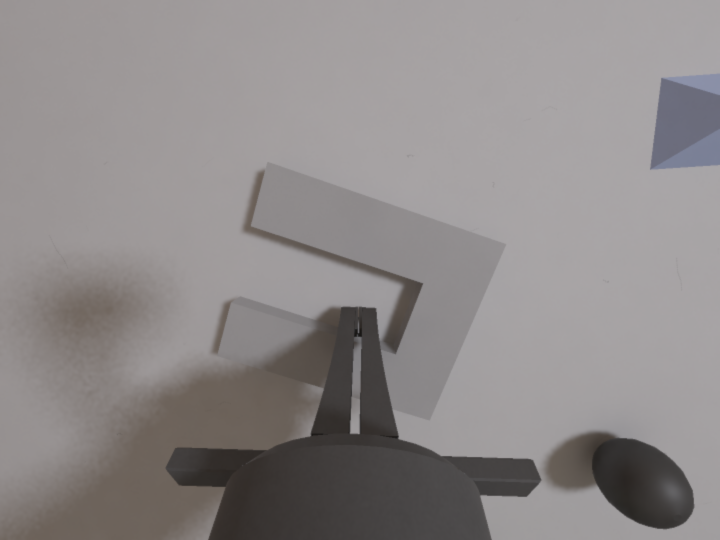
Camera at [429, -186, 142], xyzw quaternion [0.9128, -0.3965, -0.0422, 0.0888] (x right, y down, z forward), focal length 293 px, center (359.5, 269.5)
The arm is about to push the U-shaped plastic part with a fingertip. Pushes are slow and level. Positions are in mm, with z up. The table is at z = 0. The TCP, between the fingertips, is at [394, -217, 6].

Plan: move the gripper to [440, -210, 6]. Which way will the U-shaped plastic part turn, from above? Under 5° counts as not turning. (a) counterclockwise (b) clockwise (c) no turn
c

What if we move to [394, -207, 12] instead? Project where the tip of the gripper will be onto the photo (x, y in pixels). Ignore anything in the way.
[342, 298]

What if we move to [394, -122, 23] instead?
[177, 164]

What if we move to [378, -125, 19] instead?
[167, 200]

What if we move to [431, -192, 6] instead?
[374, 216]

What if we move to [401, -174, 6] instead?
[301, 237]
